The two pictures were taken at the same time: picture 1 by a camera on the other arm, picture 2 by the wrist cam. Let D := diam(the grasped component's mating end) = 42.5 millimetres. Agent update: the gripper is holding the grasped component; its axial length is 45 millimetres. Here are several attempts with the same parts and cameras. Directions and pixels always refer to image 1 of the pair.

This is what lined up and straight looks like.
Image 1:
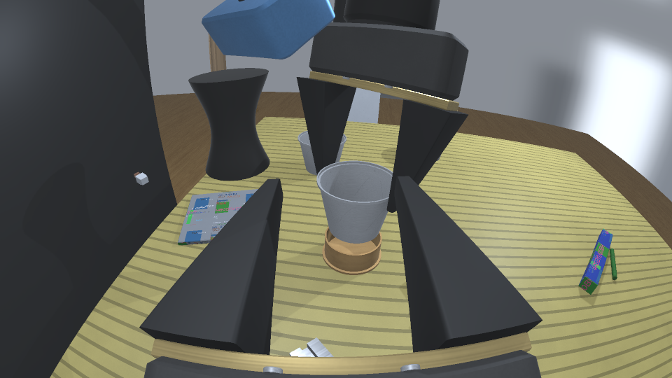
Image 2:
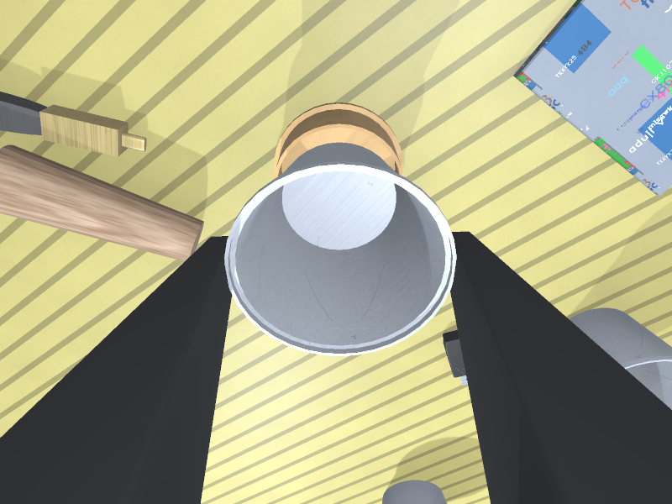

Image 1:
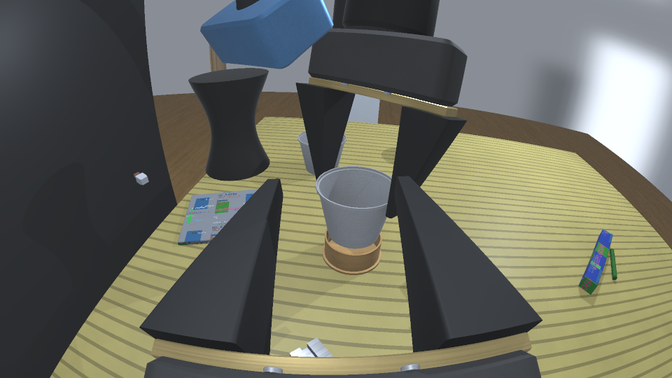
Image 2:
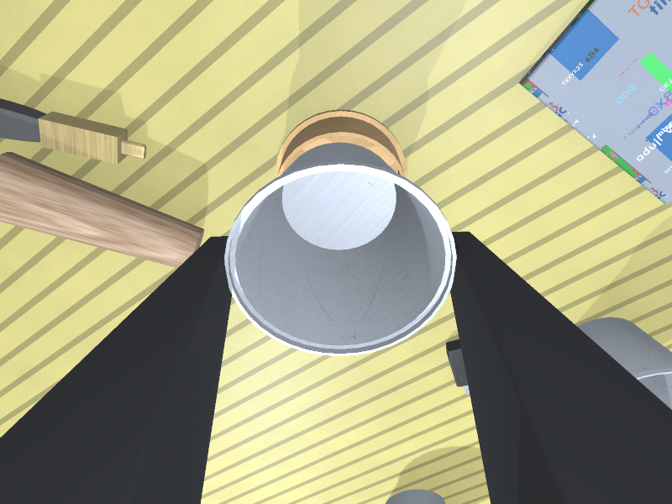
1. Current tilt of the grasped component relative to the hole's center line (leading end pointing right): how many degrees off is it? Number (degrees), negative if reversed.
0
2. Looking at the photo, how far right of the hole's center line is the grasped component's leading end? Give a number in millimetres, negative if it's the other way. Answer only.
-0.3
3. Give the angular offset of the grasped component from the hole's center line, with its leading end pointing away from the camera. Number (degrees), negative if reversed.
0
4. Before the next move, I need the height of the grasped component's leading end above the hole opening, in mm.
5.7 mm

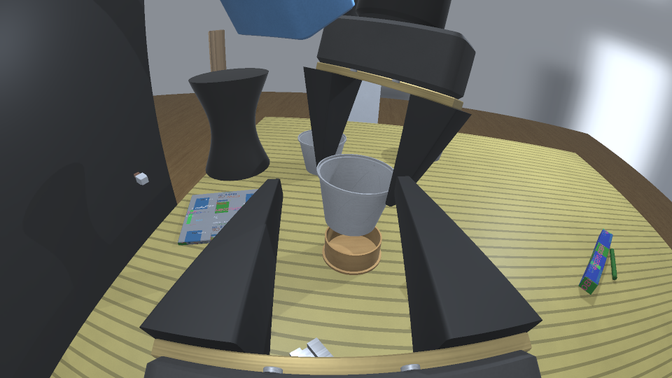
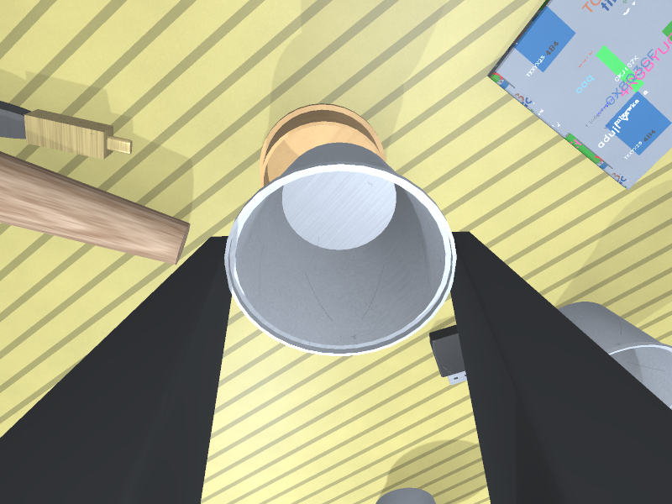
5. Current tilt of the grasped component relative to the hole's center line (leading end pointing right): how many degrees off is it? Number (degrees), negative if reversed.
-4
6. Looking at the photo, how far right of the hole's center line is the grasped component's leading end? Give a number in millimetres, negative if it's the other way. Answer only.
-3.8
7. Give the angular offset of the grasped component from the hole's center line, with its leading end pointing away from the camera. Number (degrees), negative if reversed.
-1
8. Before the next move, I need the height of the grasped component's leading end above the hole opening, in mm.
14.4 mm
